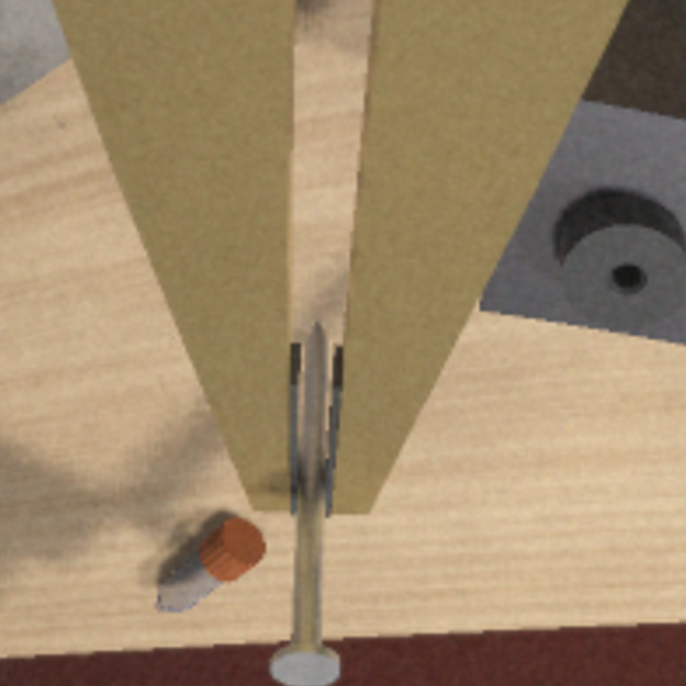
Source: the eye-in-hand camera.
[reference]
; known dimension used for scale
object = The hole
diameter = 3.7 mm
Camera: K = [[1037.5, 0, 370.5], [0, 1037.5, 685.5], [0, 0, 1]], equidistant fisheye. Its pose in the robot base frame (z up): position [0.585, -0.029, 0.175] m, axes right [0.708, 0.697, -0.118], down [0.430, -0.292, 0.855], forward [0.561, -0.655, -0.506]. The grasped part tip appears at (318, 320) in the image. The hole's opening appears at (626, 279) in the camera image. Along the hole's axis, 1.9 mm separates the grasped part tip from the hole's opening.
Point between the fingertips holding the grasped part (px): (311, 498)
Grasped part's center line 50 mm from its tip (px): (305, 667)
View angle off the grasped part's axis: 40 deg
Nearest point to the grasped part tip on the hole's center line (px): (627, 288)
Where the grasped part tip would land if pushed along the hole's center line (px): (320, 311)
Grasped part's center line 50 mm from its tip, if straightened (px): (239, 662)

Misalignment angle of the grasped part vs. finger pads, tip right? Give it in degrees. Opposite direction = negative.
0

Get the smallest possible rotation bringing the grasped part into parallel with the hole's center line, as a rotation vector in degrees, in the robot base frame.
[5, -5, 0]

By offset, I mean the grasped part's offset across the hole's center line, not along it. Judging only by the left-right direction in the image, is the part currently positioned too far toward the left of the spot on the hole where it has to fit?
Yes

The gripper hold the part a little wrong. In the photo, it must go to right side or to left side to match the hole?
Right side

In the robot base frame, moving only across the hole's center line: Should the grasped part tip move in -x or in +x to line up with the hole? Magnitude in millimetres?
+x, 19.4 mm

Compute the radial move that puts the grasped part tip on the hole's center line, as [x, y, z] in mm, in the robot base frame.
[19.4, 32.4, 0.0]

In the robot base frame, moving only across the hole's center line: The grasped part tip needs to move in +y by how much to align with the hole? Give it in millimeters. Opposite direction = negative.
32.4

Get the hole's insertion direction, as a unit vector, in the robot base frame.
[0.00, 0.00, -1.00]

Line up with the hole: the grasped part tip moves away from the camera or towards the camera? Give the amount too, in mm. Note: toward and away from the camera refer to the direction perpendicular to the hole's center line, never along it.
Towards, 9.5 mm

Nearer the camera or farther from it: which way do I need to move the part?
Nearer the camera.

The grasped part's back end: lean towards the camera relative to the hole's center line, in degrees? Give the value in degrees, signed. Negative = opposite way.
0

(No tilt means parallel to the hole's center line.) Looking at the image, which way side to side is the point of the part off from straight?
Left

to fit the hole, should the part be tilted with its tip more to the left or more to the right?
right
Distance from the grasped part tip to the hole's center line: 37.7 mm
